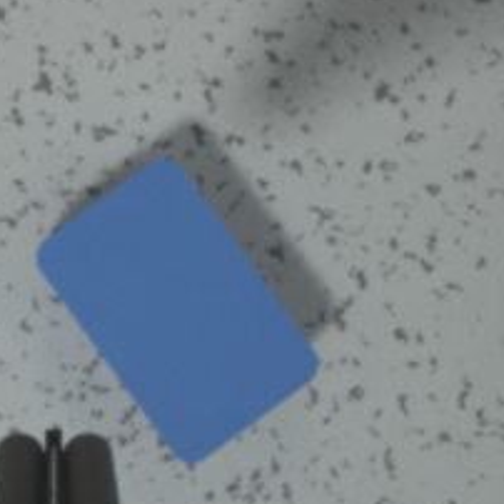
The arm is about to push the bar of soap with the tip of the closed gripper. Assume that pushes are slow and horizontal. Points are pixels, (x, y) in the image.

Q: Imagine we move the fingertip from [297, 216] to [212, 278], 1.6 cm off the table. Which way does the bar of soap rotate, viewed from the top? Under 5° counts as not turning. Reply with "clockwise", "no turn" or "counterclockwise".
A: no turn
